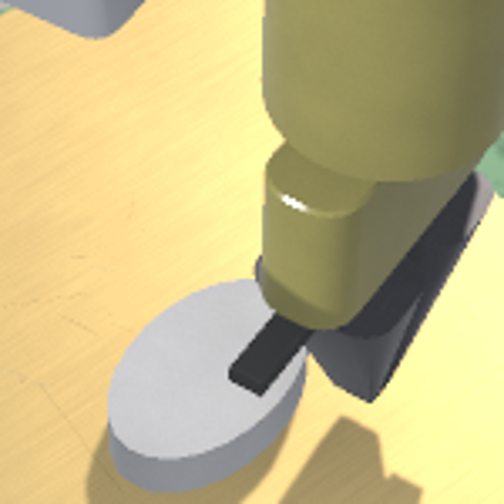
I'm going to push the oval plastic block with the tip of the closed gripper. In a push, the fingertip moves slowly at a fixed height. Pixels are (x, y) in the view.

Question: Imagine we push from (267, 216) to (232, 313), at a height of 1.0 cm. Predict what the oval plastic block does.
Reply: It slides along with almost no turn.
